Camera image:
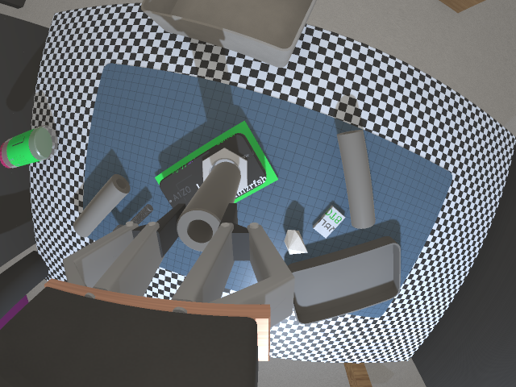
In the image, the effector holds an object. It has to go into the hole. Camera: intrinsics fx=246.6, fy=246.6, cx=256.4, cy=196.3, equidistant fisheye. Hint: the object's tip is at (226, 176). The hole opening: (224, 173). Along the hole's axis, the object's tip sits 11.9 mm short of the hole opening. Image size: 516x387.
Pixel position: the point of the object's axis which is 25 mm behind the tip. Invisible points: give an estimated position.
(222, 183)
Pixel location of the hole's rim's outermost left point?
(210, 174)
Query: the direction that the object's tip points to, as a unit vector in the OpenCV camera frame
[0.03, -0.38, 0.93]
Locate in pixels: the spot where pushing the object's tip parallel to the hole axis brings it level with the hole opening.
(227, 174)
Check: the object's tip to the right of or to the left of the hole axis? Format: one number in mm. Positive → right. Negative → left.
+3.5
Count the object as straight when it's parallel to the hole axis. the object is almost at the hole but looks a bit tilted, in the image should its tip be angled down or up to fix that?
its tip should be angled down.
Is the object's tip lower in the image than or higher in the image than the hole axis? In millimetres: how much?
0.2 mm lower
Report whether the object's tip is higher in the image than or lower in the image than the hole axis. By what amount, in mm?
0.2 mm lower
